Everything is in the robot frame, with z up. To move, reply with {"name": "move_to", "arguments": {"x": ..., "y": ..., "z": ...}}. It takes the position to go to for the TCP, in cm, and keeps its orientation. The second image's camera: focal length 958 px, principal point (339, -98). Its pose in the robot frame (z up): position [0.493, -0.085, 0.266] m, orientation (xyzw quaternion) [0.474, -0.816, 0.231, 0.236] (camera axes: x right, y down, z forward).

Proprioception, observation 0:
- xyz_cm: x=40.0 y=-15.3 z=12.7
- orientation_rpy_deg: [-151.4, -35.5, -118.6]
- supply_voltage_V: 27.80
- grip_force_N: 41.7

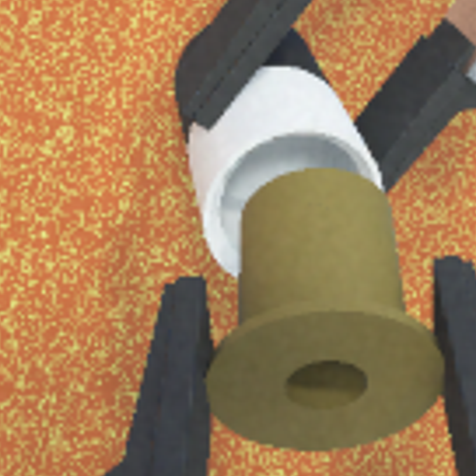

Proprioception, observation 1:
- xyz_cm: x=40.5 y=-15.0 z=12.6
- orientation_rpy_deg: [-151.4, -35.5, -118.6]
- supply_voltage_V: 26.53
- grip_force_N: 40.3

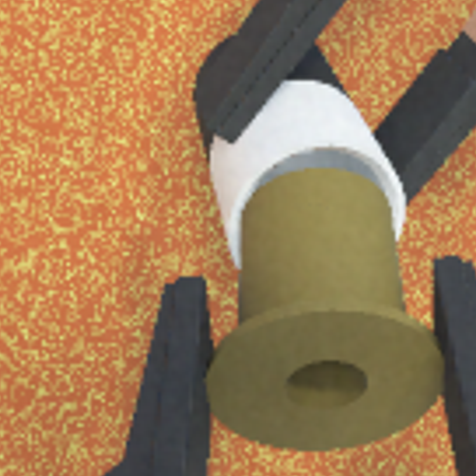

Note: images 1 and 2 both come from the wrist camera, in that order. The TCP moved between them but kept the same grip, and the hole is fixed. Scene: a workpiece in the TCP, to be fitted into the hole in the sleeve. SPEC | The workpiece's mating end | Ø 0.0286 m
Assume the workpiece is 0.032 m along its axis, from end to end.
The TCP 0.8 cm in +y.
{"name": "move_to", "arguments": {"x": 40.5, "y": -14.2, "z": 12.6}}
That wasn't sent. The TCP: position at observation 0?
x=40.0 y=-15.3 z=12.7
